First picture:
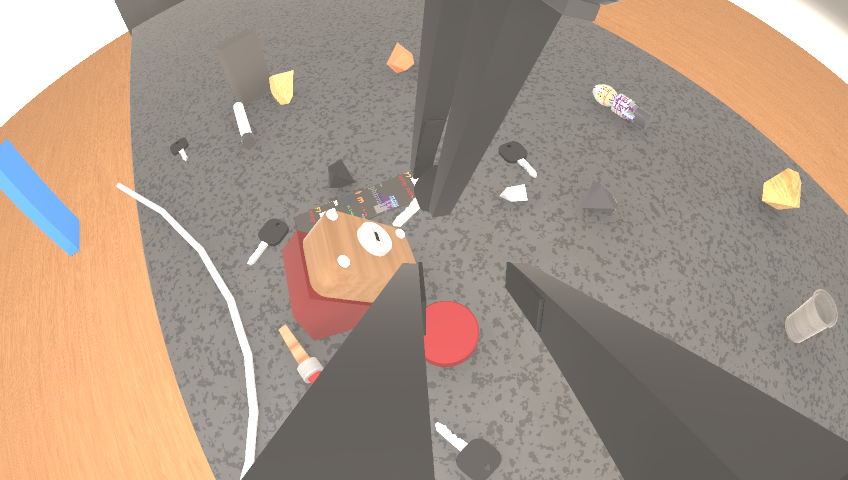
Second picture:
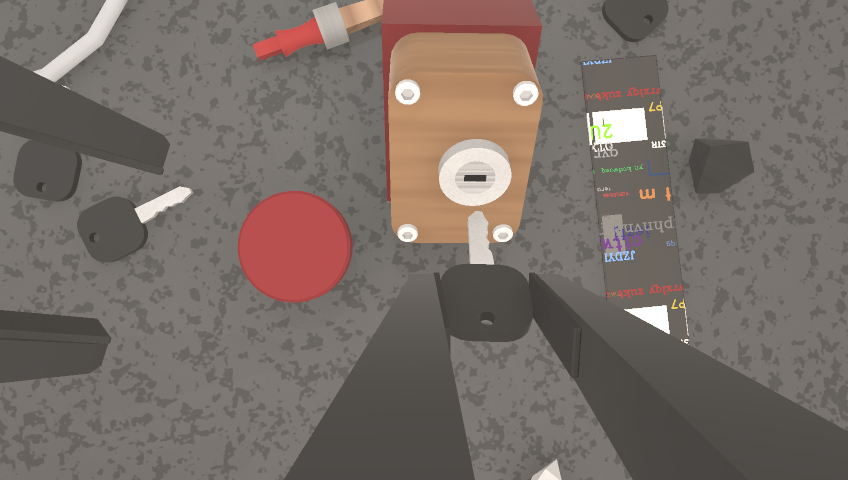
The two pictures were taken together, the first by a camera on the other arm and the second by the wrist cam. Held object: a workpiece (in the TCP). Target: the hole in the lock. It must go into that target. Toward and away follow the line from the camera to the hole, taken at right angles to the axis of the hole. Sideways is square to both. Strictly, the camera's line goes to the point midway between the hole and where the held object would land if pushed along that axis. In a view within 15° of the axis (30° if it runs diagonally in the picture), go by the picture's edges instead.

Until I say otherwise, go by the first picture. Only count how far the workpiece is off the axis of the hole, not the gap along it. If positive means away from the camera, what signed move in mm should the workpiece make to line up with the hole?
-3 mm
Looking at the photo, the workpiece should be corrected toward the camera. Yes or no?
Yes
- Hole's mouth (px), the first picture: (377, 236)
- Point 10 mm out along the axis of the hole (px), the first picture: (387, 225)
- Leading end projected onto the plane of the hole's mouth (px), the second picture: (474, 189)
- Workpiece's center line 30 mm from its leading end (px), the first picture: (428, 192)
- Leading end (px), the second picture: (478, 214)
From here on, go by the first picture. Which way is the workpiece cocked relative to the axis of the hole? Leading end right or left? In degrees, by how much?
Left, 1 deg
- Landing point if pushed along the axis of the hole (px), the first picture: (382, 237)
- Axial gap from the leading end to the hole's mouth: 12 mm
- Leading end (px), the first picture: (394, 225)
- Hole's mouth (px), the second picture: (475, 178)
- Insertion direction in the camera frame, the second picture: [-0.02, -0.69, 0.72]
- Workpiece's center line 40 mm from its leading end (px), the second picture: (486, 321)
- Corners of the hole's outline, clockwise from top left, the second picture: (464, 174), (486, 174), (485, 181), (463, 181)
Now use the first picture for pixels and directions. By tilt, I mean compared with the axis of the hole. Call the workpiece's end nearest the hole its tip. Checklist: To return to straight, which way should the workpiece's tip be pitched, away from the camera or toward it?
The tip should be pitched 2° toward the camera.
